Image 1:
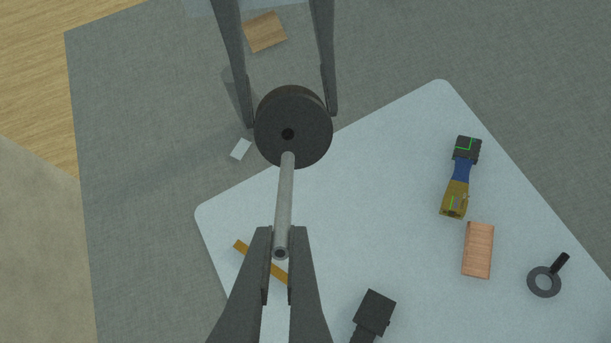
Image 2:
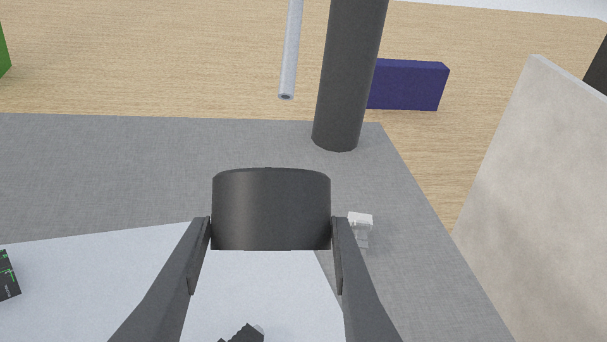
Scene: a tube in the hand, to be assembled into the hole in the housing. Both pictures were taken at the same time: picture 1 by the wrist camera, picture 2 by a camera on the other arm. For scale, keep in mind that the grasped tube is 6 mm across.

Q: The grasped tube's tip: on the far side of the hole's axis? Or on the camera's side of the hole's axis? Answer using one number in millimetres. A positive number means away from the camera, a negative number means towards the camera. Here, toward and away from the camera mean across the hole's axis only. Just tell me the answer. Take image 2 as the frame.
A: 2.2
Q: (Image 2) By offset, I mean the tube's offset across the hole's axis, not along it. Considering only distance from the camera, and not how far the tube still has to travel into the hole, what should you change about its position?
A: Move it closer to the camera
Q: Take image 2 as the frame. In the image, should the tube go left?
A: Yes
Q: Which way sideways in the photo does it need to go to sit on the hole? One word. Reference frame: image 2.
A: left
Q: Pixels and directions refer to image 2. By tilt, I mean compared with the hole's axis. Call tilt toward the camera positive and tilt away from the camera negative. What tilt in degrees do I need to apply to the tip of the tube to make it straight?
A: -6°
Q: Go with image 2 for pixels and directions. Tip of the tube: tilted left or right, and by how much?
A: Left by 6°
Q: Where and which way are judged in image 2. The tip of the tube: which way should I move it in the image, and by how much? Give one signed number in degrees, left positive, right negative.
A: -6°
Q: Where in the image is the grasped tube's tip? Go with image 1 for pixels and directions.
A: (288, 157)
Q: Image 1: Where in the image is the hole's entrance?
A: (287, 134)
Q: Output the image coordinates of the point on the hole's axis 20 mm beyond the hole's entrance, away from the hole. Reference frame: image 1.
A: (289, 145)
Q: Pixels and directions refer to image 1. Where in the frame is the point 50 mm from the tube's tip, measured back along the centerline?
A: (282, 219)
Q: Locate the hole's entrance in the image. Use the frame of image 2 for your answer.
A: (280, 176)
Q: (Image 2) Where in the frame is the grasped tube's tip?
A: (285, 96)
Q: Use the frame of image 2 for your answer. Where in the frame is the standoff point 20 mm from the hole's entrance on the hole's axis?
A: (281, 121)
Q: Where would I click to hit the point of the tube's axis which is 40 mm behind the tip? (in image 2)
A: (295, 3)
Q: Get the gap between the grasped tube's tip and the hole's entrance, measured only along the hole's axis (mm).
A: 29.9 mm
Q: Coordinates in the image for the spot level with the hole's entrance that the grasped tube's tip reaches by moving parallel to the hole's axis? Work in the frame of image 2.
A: (285, 177)
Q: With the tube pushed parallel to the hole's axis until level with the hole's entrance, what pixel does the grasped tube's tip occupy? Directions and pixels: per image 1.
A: (285, 138)
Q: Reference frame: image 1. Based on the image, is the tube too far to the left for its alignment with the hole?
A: Yes
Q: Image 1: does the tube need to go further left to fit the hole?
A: no
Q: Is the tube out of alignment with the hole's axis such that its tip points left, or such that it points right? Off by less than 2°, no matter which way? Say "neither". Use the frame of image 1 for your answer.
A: right
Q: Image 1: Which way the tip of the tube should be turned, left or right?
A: It should be turned to the left.
